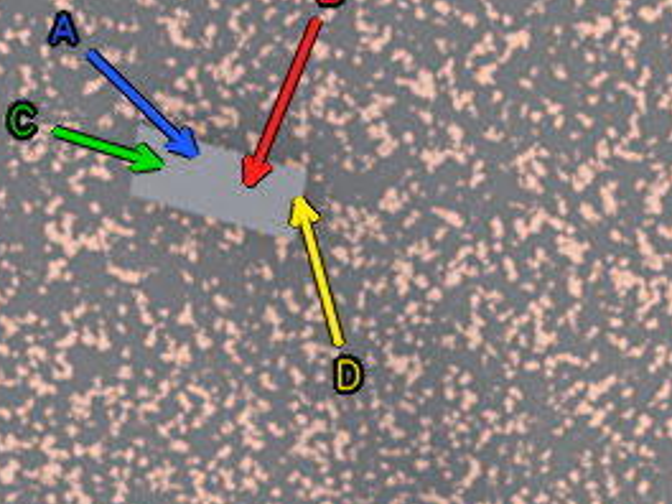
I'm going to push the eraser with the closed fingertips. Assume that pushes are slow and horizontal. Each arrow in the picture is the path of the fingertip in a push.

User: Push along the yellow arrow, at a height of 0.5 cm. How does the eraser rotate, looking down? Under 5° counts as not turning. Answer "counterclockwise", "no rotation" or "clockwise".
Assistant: counterclockwise
